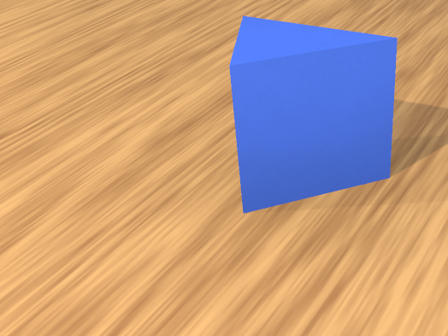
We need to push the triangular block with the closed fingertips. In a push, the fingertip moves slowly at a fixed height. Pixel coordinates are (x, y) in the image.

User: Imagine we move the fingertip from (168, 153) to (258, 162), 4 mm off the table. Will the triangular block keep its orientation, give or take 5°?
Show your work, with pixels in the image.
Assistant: In the image, it goes mostly right.
The center of mass is at (293, 113). Projected to the push's height, it's at (295, 166).
The push's line passes through the center of mass.
Pushing right, through the center of mass, slides it with almost no turn.
Answer: Yes.
